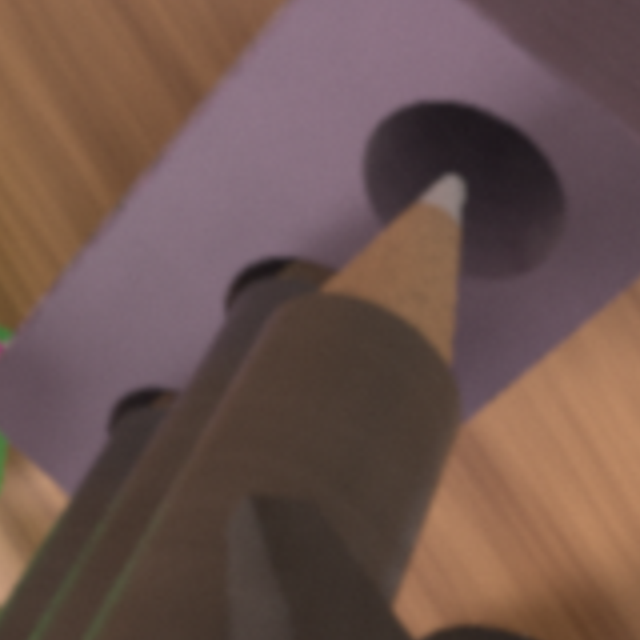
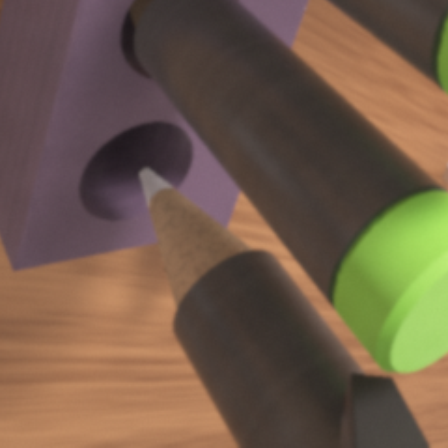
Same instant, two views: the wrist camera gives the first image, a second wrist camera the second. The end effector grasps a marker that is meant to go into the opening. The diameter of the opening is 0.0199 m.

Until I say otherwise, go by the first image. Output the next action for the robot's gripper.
It's lined up and straight, so push it straight in.
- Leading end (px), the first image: [452, 183]
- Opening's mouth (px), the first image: [461, 190]
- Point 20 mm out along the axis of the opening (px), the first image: [400, 325]
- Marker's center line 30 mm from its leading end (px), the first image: [352, 396]
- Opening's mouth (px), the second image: [138, 172]
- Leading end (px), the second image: [144, 172]
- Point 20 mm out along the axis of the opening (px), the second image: [193, 256]
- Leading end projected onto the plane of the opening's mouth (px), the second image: [144, 172]
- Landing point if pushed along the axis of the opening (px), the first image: [453, 182]
